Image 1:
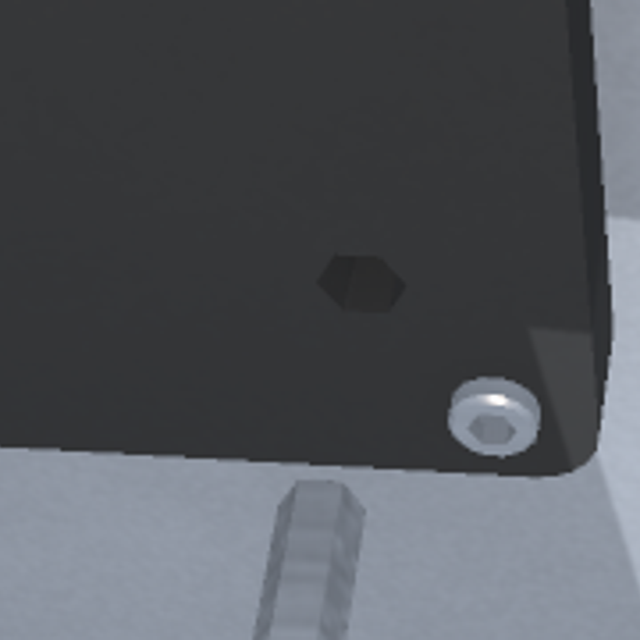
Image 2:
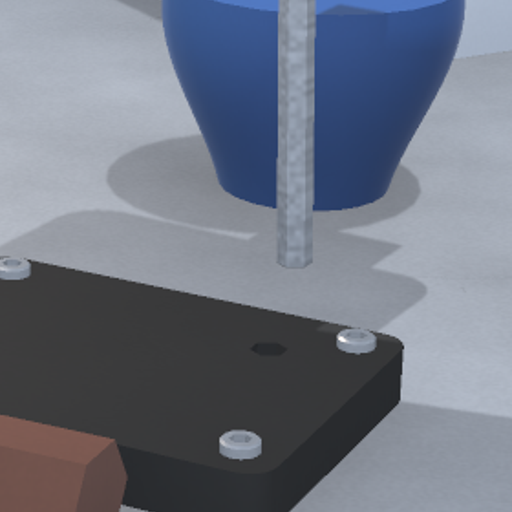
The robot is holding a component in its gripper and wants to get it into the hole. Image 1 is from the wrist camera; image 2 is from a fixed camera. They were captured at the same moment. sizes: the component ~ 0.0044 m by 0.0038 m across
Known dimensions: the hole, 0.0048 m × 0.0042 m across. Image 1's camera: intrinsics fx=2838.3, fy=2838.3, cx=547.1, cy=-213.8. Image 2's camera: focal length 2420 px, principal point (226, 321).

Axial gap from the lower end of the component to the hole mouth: 0.0119 m
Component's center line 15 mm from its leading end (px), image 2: (295, 144)
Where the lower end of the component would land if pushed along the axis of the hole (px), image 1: (364, 323)
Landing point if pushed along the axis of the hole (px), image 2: (290, 354)
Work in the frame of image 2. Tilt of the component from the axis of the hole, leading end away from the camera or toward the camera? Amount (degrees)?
Toward, 5 degrees
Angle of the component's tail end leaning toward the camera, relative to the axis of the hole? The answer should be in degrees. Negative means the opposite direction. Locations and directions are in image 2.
-5
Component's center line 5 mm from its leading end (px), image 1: (309, 582)
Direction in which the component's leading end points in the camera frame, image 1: [0.06, -0.54, 0.84]
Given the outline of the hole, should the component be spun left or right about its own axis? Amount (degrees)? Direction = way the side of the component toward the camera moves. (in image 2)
Right, 4 degrees
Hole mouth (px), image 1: (361, 284)
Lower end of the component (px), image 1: (322, 503)
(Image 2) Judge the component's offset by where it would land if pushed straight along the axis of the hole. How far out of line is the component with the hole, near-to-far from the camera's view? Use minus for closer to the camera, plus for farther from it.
-1.2 mm
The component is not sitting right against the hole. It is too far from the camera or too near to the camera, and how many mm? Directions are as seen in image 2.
Too near to the camera, by 1.2 mm.
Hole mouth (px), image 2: (268, 349)
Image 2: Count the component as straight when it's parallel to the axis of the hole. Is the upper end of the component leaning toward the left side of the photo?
Yes
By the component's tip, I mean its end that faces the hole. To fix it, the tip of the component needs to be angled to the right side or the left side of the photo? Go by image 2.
It needs to be angled to the left side.
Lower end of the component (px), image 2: (294, 264)
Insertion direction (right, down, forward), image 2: [-0.04, 0.92, 0.38]
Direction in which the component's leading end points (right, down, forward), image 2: [0.00, 0.95, 0.30]
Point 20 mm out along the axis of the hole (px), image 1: (286, 600)
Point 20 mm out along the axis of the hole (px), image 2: (275, 197)
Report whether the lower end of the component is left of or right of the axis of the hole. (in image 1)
Right
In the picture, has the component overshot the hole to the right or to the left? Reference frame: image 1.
It has overshot to the right.
